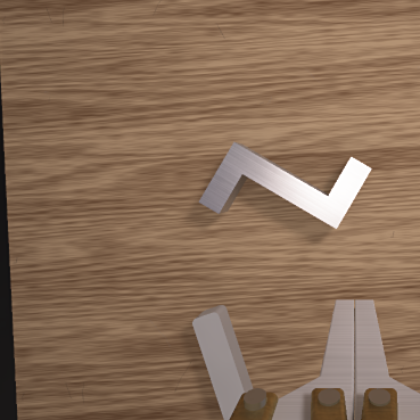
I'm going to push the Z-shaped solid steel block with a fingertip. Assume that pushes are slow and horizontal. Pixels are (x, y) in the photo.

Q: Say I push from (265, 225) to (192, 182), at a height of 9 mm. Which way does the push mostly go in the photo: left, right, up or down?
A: left

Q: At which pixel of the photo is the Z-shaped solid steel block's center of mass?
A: (287, 184)

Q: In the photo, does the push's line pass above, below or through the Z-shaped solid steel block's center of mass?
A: Below it

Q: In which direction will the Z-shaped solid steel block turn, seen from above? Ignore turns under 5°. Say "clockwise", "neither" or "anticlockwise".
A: clockwise
